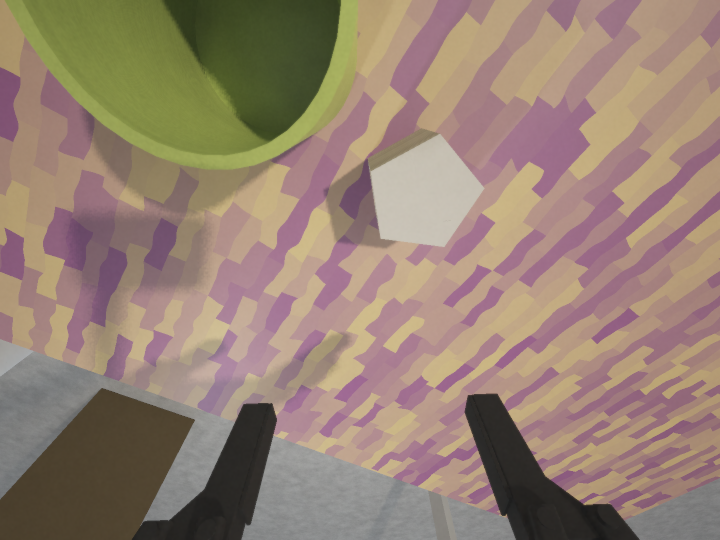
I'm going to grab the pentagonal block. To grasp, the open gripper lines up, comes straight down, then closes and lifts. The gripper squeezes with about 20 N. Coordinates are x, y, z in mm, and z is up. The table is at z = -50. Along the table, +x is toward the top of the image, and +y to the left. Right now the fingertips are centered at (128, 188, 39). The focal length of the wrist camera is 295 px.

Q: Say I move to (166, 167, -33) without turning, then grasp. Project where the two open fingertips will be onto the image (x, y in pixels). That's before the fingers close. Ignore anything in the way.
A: (337, 243) and (473, 236)

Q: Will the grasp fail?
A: Yes

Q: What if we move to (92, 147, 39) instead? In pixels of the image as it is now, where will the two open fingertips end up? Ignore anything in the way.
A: (378, 462) and (543, 456)

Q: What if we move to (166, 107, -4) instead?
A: (466, 268) and (628, 260)

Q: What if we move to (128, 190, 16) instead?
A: (282, 364) and (443, 357)

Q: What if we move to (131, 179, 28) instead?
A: (302, 379) and (479, 372)

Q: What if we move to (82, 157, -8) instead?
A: (357, 388) and (478, 383)

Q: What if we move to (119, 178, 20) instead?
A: (308, 386) and (469, 379)

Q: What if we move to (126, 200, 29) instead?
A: (251, 392) and (427, 384)

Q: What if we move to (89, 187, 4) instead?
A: (301, 399) and (433, 393)
